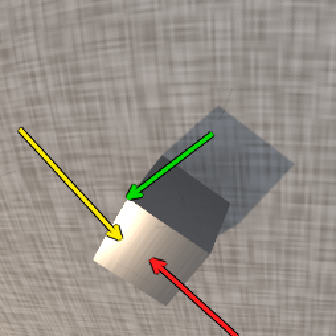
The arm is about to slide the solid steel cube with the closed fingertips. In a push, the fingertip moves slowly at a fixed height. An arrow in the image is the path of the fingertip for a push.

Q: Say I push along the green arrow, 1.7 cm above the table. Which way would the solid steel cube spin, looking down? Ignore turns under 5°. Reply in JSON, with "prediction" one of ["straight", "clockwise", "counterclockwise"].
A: {"prediction": "counterclockwise"}
